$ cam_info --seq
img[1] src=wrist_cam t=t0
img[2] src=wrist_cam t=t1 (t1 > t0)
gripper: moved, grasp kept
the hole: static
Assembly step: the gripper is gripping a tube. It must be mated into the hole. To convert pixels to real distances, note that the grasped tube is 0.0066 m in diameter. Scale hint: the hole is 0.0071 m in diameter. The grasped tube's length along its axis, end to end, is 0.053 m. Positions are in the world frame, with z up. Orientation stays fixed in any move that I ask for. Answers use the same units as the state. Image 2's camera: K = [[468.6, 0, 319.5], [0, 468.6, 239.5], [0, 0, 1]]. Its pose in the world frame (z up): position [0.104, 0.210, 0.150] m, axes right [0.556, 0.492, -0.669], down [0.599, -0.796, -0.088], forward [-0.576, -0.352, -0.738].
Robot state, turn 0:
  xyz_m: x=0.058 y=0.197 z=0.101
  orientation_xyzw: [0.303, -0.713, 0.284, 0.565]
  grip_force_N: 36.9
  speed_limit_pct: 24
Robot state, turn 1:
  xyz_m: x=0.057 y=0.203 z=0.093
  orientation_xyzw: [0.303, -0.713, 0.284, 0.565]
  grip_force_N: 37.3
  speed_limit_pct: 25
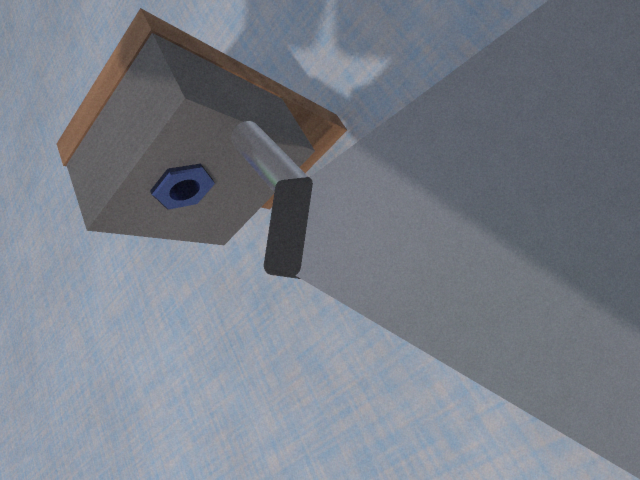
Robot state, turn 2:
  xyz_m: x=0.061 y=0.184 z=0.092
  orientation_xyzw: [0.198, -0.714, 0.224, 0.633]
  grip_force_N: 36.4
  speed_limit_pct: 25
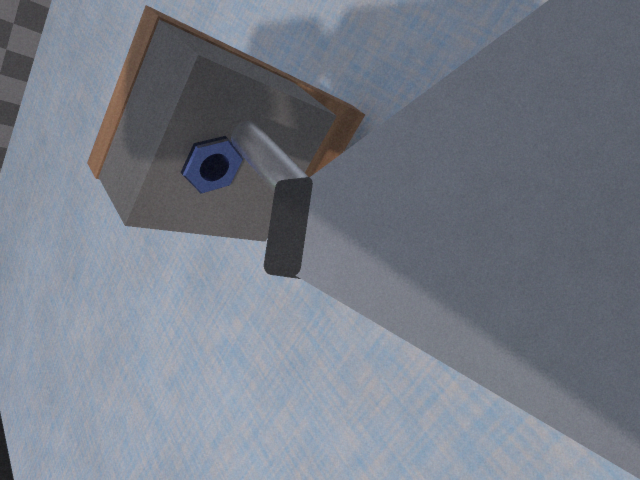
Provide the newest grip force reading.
36.4 N

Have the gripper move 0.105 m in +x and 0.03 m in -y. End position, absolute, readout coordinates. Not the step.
x=0.166 y=0.154 z=0.092

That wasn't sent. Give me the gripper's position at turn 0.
x=0.058 y=0.197 z=0.101
